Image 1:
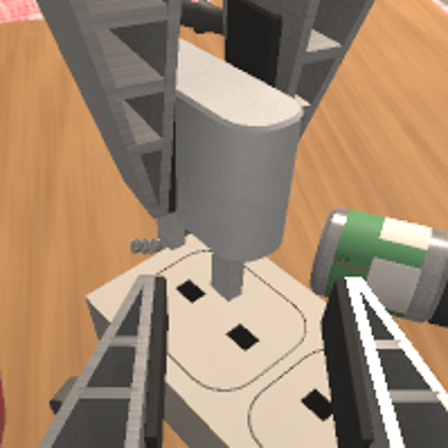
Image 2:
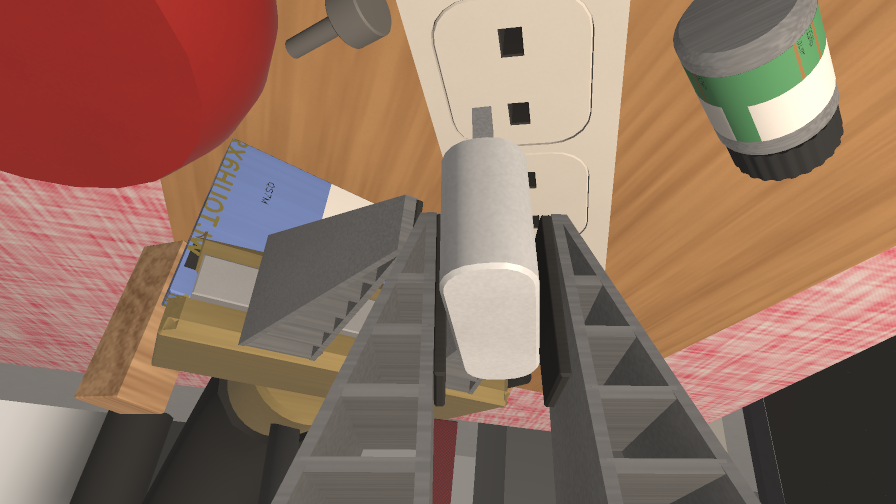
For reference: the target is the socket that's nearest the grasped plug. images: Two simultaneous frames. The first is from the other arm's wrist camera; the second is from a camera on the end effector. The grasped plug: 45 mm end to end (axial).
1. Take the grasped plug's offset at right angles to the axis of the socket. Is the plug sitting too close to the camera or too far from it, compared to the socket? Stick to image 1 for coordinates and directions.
Too close
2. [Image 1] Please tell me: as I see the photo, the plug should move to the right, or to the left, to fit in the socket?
To the right
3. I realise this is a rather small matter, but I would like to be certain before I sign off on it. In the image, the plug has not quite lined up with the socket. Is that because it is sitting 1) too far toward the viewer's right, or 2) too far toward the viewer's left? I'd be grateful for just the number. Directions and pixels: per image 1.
2
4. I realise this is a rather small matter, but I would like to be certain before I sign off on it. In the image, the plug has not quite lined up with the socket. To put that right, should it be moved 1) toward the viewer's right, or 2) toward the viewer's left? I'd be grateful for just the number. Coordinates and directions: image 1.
1
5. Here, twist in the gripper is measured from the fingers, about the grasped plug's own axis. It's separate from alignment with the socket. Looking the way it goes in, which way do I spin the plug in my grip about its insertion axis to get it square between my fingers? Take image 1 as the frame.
Clockwise
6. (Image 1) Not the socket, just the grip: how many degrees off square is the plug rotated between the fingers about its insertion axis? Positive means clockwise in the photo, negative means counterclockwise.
-9°
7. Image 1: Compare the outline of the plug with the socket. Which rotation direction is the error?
Clockwise
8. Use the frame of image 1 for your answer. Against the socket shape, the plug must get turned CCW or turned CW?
CCW
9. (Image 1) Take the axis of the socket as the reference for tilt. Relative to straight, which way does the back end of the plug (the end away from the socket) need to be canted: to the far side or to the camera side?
Camera side
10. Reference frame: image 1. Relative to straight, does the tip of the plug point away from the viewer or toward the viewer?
toward
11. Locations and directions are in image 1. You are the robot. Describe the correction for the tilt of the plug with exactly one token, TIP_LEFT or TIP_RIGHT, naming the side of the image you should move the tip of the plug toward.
TIP_RIGHT
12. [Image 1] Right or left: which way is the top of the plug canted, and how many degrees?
Right, 3 degrees
